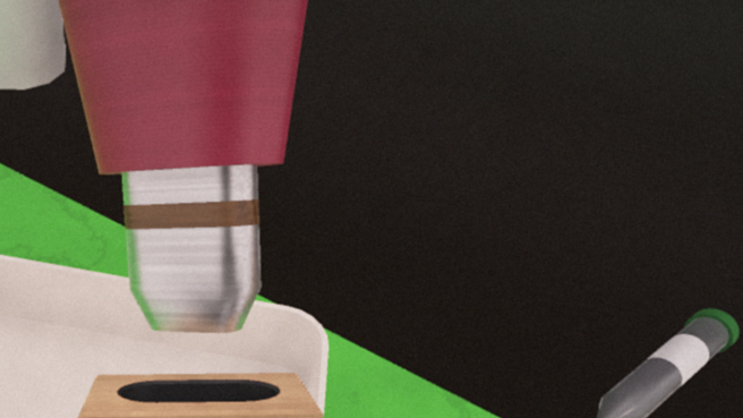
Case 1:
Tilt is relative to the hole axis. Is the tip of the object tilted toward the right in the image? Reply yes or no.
yes

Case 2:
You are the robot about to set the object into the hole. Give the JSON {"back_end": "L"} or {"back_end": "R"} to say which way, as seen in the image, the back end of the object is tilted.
{"back_end": "L"}

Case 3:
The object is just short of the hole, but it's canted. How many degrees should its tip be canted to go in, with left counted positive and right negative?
+3°

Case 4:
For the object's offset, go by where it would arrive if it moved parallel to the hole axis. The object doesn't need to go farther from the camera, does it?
No, it doesn't.
